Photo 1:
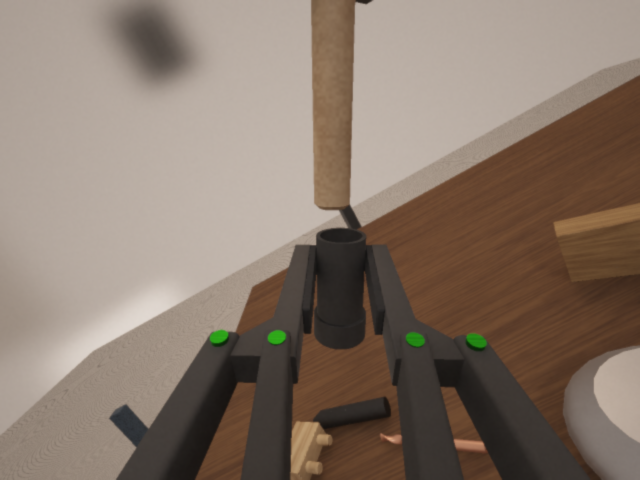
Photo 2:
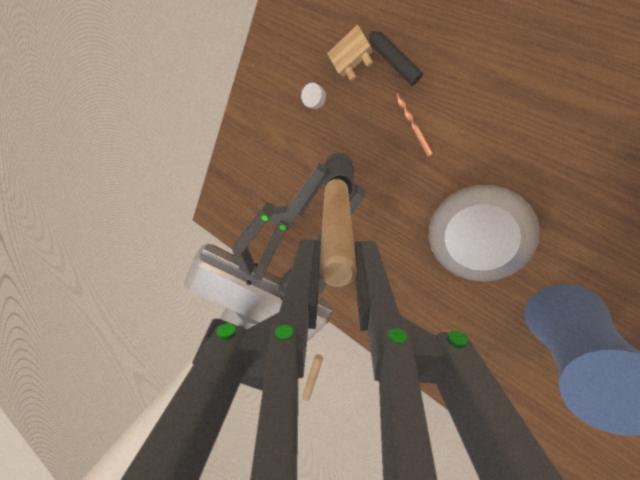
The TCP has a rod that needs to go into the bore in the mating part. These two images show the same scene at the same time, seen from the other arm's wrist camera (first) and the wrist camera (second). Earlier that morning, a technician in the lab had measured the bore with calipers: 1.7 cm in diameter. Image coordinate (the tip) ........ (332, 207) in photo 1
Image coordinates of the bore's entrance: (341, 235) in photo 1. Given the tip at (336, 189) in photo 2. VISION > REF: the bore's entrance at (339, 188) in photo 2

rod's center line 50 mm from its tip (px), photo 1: (332, 62)
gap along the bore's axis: 11.0 mm
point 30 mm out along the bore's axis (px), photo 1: (342, 157)
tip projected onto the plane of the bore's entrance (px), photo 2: (336, 183)
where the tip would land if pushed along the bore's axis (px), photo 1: (331, 233)
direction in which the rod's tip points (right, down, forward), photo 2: [0.04, -0.50, 0.86]
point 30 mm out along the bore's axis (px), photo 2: (340, 206)
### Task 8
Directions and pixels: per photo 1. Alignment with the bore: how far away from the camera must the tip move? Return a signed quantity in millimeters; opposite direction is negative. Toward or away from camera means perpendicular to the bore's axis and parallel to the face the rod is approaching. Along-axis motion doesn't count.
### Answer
-1.6
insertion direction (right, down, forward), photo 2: [0.04, -0.50, 0.86]
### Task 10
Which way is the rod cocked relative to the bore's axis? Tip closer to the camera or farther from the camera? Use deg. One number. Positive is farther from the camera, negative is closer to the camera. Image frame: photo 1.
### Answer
0
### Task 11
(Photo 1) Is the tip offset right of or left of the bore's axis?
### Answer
left
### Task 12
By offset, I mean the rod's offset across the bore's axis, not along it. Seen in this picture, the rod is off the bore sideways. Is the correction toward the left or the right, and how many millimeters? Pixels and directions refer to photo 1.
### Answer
Toward the right, 3.7 mm
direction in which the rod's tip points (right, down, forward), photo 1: [0.01, 0.94, 0.34]
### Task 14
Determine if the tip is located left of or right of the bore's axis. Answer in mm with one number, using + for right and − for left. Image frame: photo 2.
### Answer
-2.1
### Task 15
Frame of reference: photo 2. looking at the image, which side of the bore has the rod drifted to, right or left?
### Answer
left
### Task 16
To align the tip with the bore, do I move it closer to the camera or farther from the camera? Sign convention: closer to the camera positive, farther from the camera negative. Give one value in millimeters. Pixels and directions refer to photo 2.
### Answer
-3.4
